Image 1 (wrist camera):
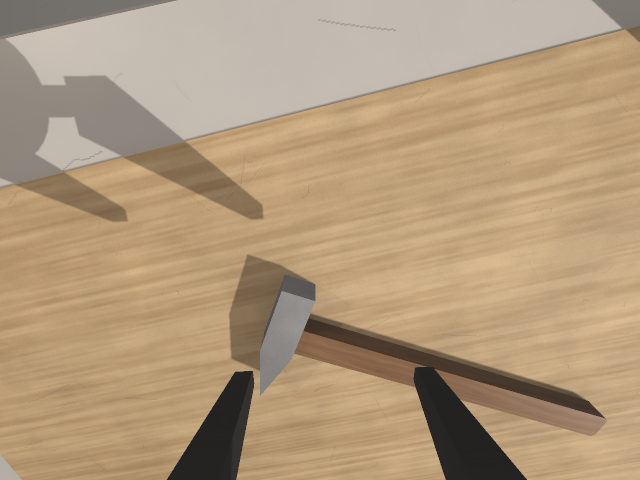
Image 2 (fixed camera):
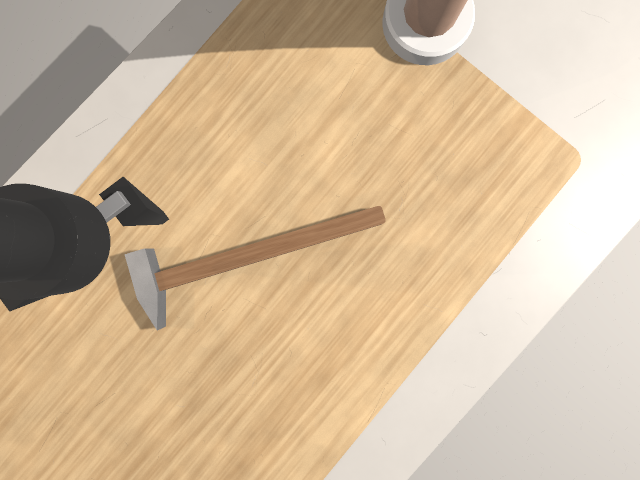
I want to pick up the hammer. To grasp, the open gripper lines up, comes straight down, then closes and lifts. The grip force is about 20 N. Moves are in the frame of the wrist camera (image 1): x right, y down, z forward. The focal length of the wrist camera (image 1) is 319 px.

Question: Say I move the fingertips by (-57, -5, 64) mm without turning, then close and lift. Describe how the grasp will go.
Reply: A finger hits the hammer on the way in.

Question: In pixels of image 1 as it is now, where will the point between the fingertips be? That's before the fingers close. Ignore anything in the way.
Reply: (238, 324)

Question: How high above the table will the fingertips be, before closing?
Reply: 10 mm
